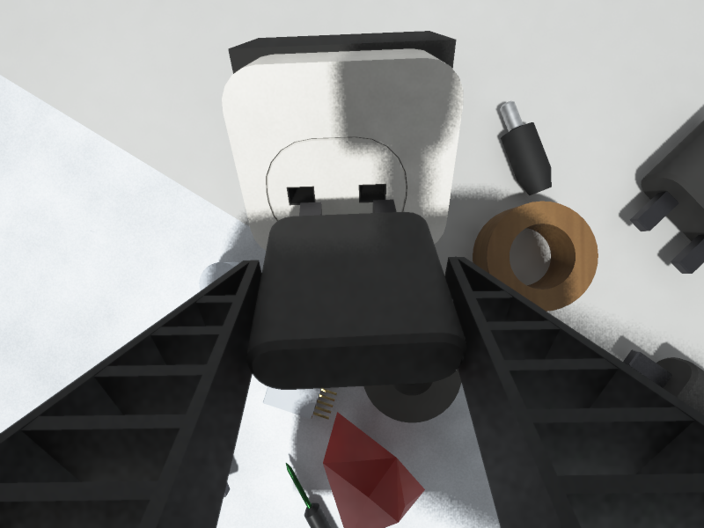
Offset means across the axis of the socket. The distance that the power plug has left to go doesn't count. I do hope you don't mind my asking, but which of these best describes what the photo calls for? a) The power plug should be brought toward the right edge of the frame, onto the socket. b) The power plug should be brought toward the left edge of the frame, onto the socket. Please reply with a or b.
b

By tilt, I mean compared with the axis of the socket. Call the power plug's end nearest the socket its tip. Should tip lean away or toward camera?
away

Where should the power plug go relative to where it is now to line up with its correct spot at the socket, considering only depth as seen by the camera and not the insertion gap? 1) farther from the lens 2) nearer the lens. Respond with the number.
2

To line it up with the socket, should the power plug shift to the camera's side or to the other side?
the camera's side

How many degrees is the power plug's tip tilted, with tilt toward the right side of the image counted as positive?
-2.9°
